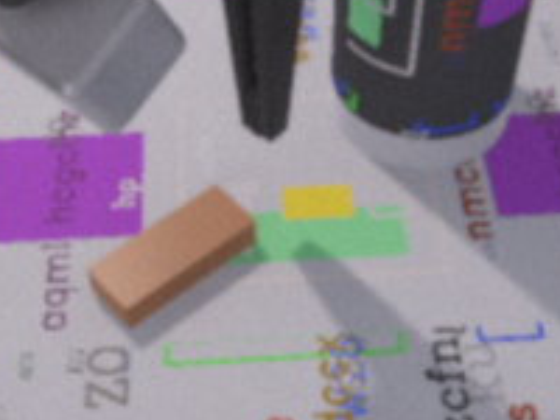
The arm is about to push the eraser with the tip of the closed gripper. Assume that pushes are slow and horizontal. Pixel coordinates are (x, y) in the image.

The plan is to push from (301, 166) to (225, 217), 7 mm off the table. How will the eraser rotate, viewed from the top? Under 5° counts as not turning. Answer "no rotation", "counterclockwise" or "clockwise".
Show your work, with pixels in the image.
In the image, it goes mostly left.
The center of mass is at (174, 254).
The push's line passes through the center of mass.
Pushing left, through the center of mass, slides it with almost no turn.
Answer: no rotation
